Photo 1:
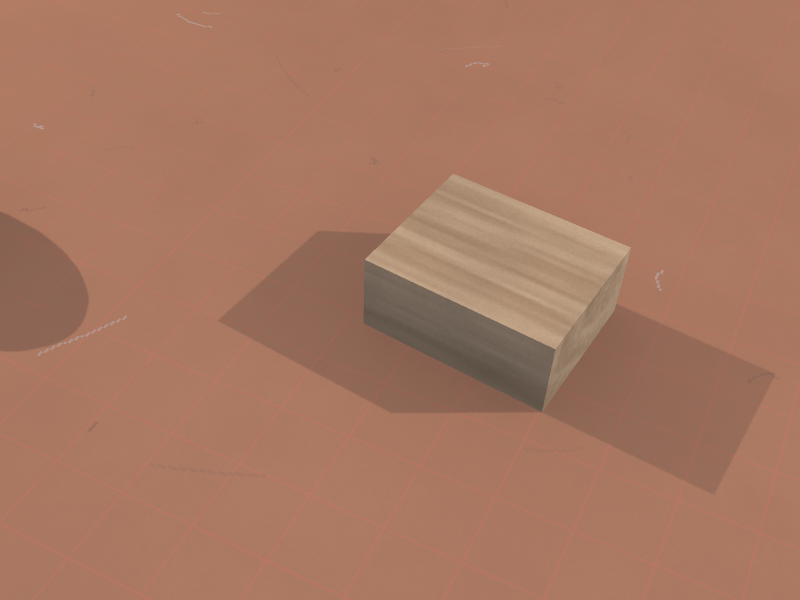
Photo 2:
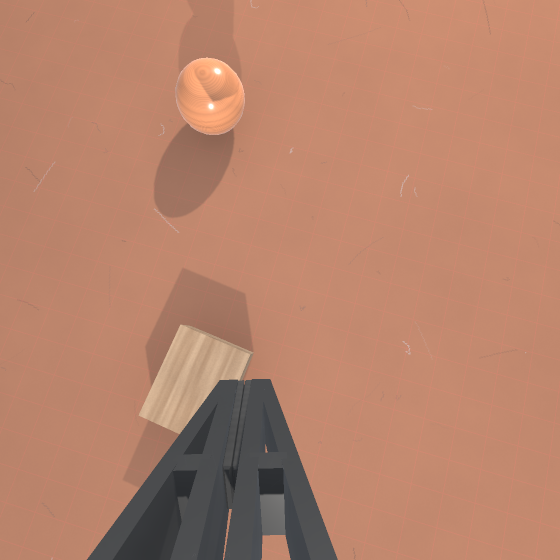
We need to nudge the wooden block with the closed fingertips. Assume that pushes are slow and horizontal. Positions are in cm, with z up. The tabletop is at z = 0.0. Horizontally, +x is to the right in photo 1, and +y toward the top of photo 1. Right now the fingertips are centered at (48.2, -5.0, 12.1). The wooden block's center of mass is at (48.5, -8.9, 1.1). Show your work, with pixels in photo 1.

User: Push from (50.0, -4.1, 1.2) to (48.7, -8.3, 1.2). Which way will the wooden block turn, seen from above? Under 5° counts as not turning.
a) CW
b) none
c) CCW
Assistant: Center of mass: (495, 286)
Path: (538, 171) to (503, 267)
The line of the push goes through the center of mass.
That leaves almost no lever to turn it.
Answer: b
